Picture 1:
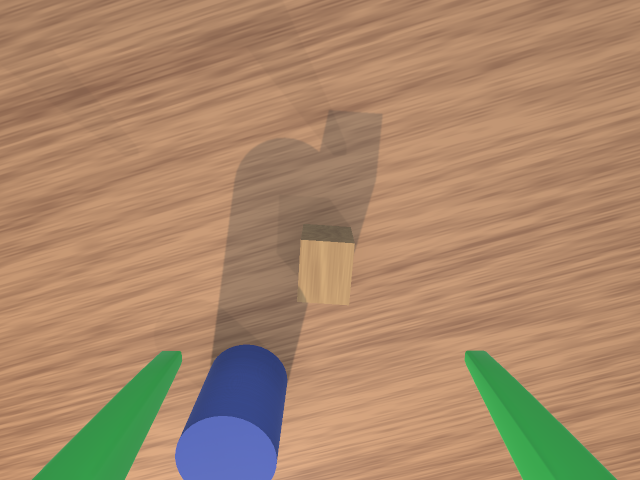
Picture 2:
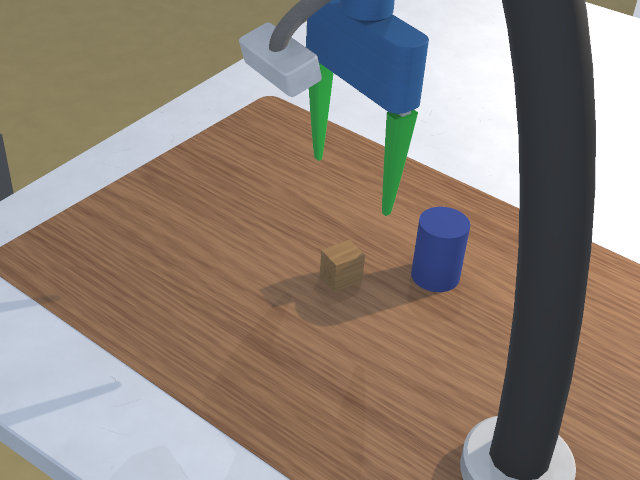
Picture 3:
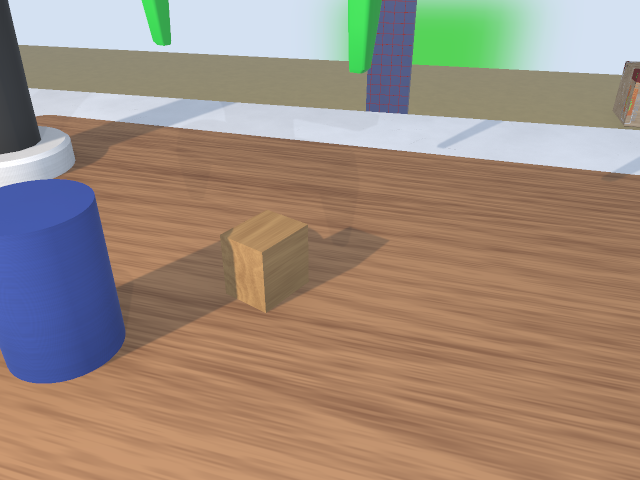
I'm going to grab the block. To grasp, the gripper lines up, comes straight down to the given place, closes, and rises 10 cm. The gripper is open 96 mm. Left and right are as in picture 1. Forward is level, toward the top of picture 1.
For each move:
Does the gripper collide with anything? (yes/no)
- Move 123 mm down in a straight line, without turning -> yes
